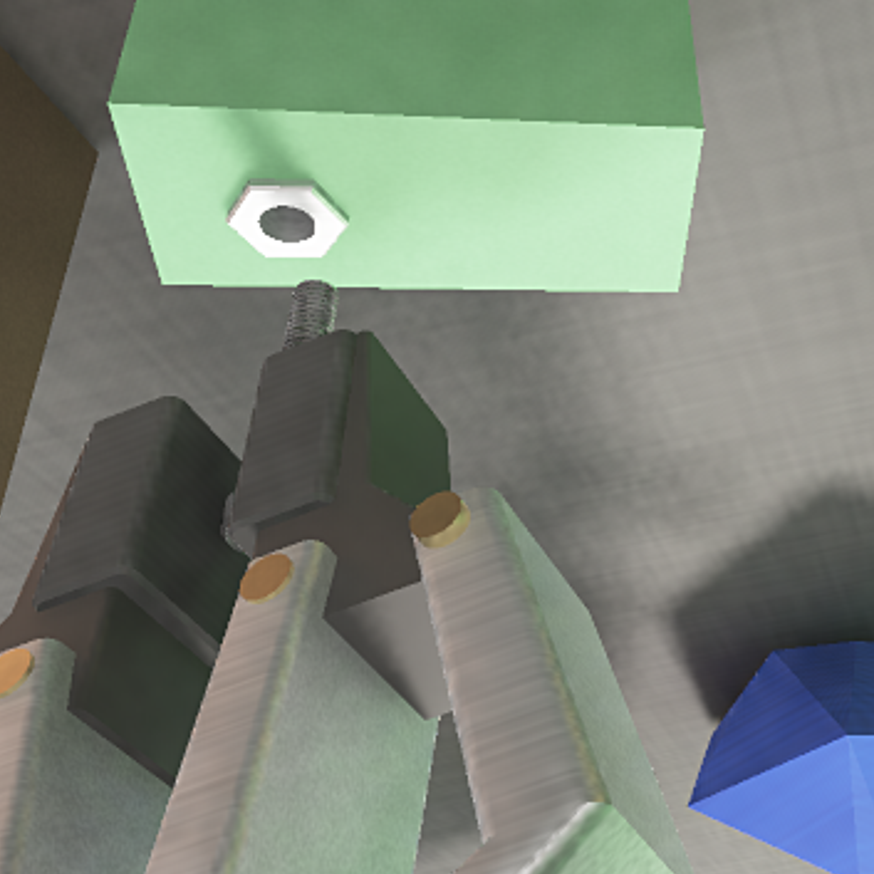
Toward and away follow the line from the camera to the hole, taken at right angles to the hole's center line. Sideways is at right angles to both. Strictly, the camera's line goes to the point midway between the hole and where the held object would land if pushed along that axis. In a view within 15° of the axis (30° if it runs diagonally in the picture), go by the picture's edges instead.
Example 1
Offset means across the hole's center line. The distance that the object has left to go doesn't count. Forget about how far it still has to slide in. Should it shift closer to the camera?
Yes
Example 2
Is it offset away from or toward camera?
Away
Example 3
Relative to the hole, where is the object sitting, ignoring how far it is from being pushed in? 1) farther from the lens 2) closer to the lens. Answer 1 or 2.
1
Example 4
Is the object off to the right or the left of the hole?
It's off to the right.
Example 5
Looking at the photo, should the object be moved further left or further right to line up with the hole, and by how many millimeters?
Further left, 4.1 mm
